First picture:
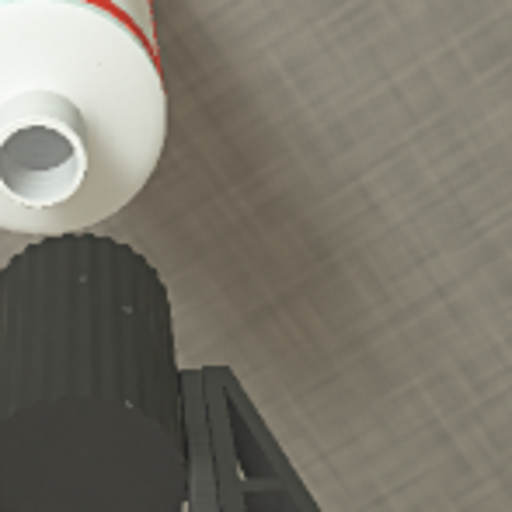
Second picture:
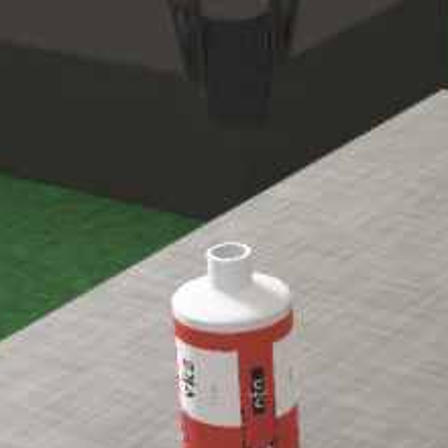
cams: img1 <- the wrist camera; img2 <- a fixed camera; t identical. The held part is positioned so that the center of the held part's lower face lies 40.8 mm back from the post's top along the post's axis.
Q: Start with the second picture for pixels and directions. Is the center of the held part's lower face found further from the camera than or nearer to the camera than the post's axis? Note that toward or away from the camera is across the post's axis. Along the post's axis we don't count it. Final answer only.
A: Further
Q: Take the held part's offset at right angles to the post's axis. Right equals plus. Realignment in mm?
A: -5.1 mm
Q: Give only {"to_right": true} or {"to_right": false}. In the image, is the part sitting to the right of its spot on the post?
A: {"to_right": true}
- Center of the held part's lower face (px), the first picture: [78, 314]
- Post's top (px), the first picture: [37, 163]
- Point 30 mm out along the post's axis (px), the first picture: [30, 268]
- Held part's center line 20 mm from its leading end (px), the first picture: [78, 415]
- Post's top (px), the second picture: [229, 251]
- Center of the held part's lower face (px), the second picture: [238, 117]
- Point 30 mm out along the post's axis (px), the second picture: [223, 155]
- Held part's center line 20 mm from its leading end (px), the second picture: [234, 50]
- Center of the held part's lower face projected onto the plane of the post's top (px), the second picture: [246, 248]
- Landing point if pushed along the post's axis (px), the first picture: [78, 162]
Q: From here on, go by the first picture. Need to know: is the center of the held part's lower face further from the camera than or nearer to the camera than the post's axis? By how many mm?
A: 0.3 mm nearer
